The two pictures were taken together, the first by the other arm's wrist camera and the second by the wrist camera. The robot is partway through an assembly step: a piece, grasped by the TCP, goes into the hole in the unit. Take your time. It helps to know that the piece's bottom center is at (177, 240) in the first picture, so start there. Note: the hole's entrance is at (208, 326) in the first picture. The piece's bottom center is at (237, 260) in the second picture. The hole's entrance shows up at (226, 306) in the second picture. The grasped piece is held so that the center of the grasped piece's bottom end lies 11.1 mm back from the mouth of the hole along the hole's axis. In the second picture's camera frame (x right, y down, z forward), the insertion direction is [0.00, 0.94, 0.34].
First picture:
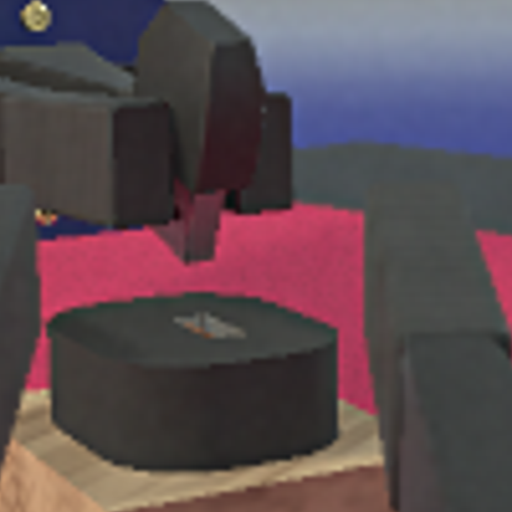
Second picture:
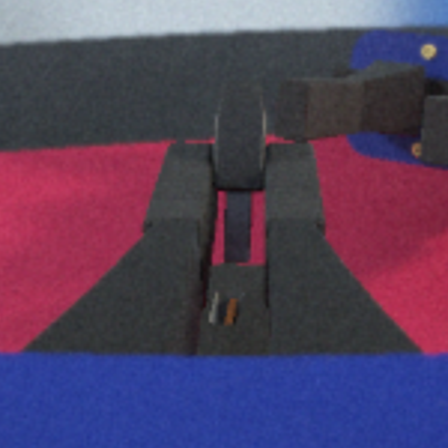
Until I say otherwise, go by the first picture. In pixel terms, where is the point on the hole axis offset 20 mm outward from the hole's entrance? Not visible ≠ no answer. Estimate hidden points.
(204, 173)
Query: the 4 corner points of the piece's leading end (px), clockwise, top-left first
(141, 220), (172, 215), (215, 261), (184, 266)
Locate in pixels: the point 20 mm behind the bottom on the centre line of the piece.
(197, 101)
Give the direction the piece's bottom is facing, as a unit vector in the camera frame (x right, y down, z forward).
[-0.14, 0.85, 0.50]
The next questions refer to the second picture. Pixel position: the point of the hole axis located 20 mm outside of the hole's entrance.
(223, 206)
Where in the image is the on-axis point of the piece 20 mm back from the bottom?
(241, 146)
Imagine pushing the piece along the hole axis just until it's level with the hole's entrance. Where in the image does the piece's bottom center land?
(238, 315)
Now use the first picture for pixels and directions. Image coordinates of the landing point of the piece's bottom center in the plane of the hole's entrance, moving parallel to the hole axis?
(180, 323)
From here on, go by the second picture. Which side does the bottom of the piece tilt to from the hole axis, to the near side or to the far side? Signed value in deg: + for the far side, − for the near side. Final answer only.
-22
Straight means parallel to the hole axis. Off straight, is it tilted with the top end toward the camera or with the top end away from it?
Top away
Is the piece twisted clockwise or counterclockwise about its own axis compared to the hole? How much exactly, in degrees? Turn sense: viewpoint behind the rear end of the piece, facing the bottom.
4° counterclockwise
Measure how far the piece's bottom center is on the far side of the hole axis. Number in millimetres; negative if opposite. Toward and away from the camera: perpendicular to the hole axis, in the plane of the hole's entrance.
-3.4
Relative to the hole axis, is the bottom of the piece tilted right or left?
Left
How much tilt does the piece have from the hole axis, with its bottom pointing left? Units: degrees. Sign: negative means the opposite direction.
3
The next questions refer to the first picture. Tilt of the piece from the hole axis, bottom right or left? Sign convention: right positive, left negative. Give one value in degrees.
-8
